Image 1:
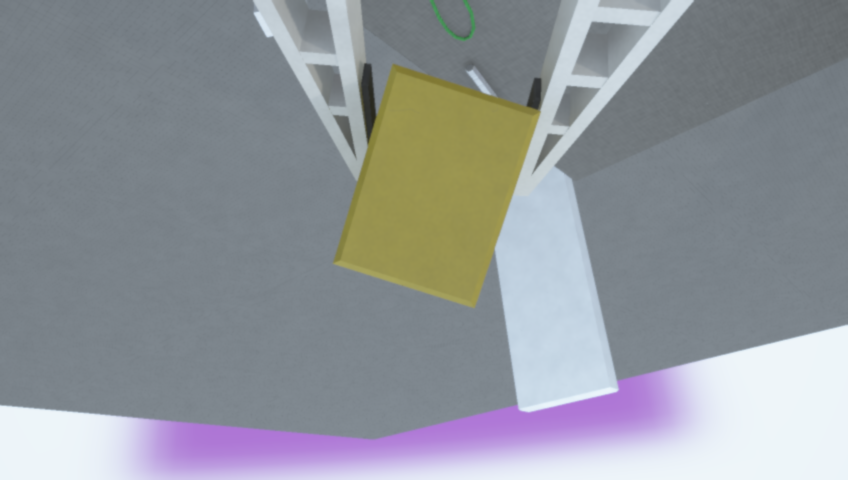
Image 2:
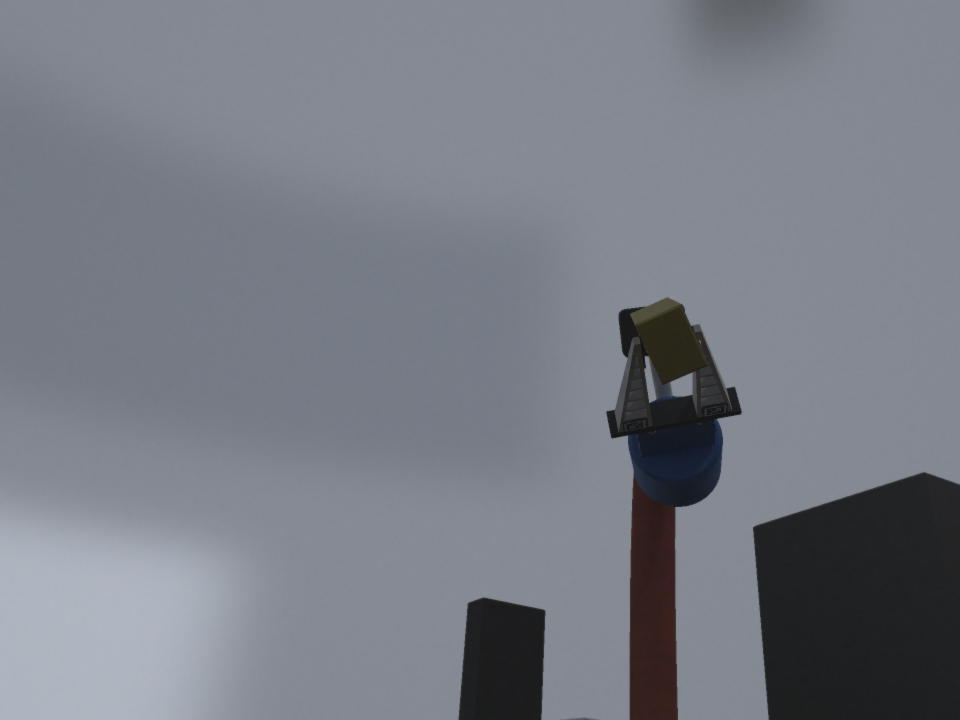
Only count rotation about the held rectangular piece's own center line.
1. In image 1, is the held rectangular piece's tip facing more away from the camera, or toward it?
Away

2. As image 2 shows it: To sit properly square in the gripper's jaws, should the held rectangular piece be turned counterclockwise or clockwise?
Clockwise

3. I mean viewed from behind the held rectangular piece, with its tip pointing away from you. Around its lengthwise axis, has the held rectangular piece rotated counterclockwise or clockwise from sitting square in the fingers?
Clockwise

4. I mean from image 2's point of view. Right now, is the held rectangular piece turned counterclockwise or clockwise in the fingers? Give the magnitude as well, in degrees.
Counterclockwise, 13 degrees
